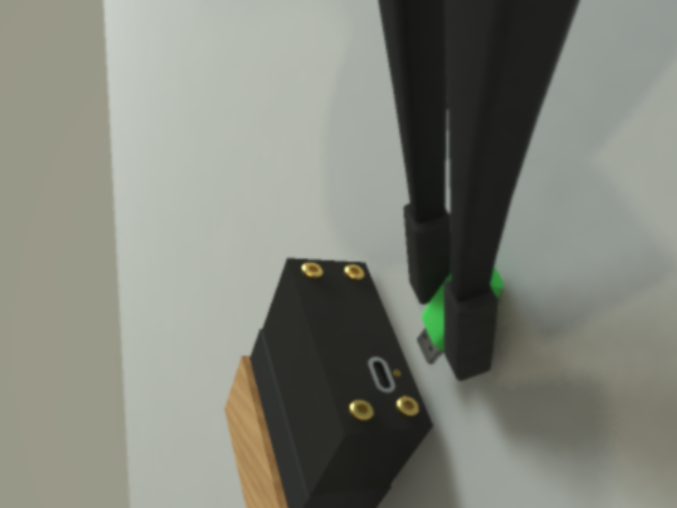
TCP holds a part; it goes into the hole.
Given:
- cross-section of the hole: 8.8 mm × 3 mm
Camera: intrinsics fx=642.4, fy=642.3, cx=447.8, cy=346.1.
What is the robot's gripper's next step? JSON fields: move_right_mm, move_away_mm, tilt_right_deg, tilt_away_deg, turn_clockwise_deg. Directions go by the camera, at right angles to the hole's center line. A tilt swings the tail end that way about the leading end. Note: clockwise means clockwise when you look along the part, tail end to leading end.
{"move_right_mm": -6.2, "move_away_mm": -0.3, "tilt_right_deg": -4, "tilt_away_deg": -4, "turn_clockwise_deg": 2}

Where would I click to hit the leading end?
x=425, y=351

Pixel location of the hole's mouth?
x=381, y=374

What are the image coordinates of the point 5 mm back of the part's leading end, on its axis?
x=435, y=338

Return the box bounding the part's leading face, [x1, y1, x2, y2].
[416, 338, 434, 365]

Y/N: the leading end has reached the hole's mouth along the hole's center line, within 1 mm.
No

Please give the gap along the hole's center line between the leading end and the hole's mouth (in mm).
14.0 mm

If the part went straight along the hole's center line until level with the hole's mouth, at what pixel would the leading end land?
x=403, y=386

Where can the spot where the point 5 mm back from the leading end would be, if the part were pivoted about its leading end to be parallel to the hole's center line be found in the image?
x=433, y=337
